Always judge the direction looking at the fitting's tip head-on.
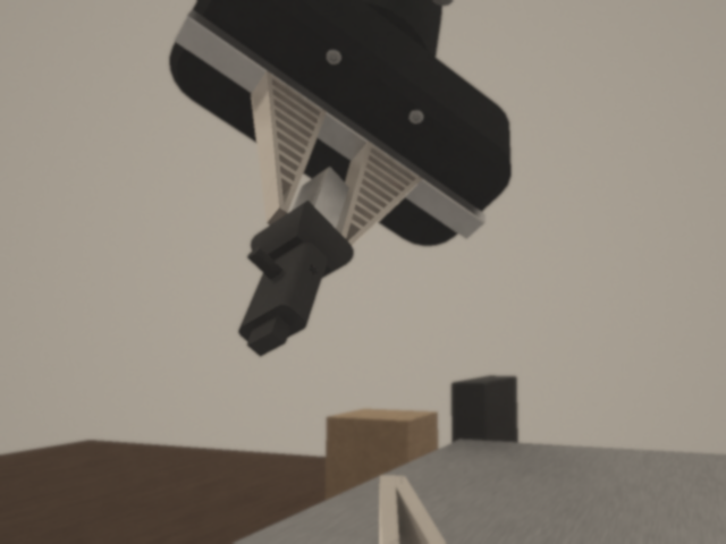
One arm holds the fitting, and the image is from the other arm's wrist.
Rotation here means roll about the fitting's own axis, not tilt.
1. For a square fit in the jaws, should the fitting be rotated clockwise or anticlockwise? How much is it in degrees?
Anticlockwise, 14.3°
